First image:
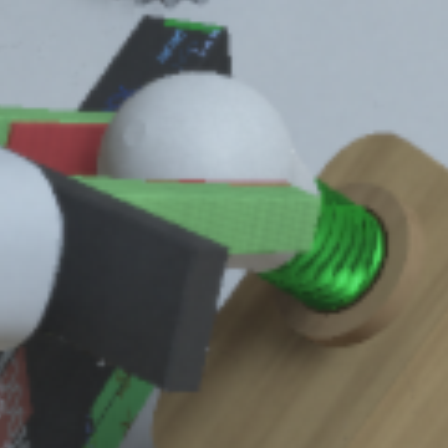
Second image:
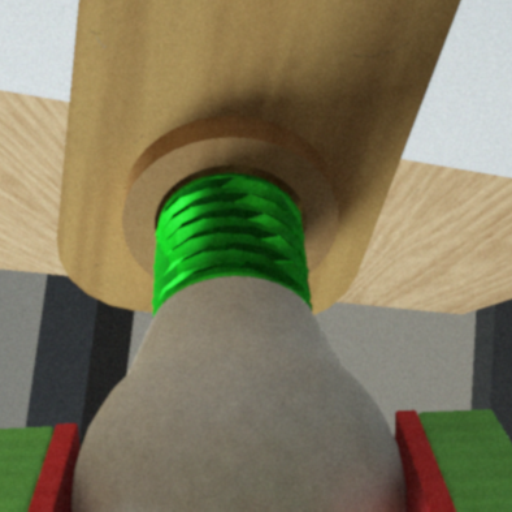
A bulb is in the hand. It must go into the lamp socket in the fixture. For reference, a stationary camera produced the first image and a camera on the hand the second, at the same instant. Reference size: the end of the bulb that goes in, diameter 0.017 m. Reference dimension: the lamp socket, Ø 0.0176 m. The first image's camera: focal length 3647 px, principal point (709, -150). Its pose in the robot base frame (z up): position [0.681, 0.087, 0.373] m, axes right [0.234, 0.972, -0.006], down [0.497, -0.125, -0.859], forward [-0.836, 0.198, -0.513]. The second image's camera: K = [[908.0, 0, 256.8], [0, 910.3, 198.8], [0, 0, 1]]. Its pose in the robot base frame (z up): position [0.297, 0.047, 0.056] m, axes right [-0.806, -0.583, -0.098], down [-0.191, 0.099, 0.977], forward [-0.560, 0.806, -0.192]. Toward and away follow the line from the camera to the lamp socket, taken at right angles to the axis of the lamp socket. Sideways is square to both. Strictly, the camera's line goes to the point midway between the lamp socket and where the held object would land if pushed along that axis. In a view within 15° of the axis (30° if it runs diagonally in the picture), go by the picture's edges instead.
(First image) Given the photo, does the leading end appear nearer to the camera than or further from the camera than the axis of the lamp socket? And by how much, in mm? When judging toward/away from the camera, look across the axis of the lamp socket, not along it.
Nearer, 0.2 mm

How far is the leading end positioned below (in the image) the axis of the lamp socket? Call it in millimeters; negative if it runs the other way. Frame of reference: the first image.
0.1

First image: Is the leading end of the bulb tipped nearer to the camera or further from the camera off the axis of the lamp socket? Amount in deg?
0 degrees
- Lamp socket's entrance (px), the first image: (340, 259)
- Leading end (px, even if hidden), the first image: (340, 259)
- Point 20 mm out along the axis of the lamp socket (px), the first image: (261, 209)
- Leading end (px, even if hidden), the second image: (229, 226)
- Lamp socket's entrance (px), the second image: (230, 225)
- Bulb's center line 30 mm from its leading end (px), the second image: (237, 445)
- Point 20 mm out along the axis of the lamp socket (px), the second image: (235, 359)
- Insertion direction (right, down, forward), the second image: [-0.04, -0.63, 0.77]
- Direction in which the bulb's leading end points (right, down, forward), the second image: [-0.05, -0.63, 0.77]
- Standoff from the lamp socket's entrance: 0.2 mm
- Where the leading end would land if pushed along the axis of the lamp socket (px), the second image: (229, 225)
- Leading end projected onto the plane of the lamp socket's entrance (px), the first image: (341, 260)

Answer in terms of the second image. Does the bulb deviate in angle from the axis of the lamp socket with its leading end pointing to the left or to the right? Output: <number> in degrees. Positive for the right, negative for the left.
0

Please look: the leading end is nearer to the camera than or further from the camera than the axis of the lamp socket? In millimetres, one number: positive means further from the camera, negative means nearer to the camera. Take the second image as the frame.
-0.1

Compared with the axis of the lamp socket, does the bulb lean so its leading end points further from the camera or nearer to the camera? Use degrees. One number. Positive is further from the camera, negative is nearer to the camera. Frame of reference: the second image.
0
